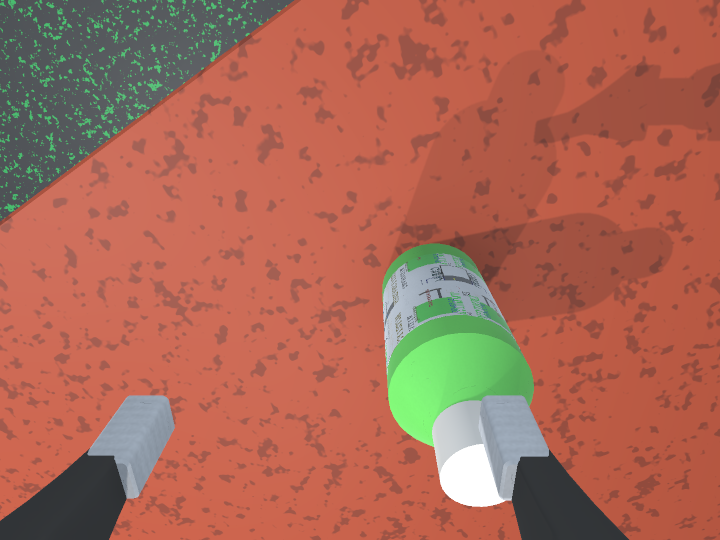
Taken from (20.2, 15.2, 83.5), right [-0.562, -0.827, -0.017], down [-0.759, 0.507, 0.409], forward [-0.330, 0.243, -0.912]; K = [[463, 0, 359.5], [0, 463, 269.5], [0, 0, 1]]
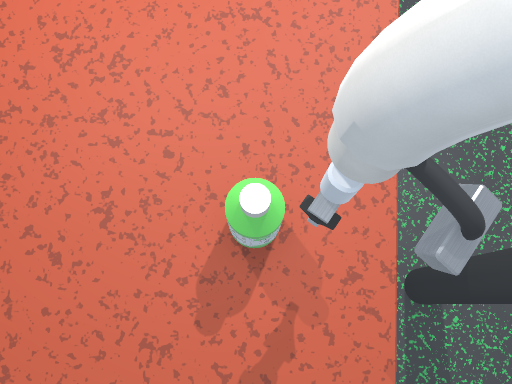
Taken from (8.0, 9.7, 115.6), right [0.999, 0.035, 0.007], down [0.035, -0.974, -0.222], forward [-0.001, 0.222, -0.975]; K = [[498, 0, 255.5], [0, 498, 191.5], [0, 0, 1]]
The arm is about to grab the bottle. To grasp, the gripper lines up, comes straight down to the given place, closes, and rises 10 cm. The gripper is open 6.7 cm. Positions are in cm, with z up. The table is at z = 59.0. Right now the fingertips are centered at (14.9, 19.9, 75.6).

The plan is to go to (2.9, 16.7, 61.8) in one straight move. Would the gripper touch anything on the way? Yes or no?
Yes
